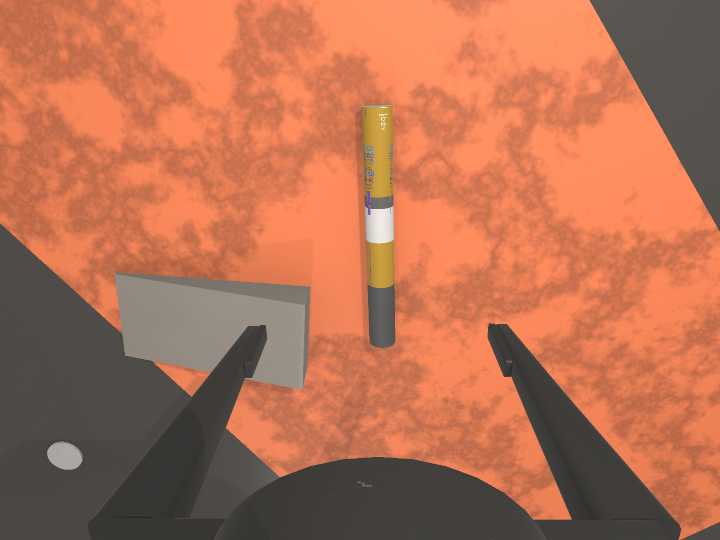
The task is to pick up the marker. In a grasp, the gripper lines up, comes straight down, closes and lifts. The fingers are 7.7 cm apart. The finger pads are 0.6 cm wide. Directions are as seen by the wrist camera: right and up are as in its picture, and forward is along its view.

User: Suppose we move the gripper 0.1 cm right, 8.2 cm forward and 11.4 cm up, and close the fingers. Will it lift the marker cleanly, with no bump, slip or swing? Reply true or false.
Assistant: false

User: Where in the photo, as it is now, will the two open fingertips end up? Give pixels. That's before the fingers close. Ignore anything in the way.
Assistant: (297, 90) and (447, 87)

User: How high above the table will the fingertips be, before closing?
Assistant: 0.7 cm

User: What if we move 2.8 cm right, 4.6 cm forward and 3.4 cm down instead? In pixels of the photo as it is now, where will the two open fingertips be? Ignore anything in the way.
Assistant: (348, 395) and (523, 394)

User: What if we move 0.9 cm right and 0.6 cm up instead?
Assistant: (293, 314) and (514, 312)

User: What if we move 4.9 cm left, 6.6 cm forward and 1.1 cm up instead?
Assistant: (190, 293) and (349, 291)
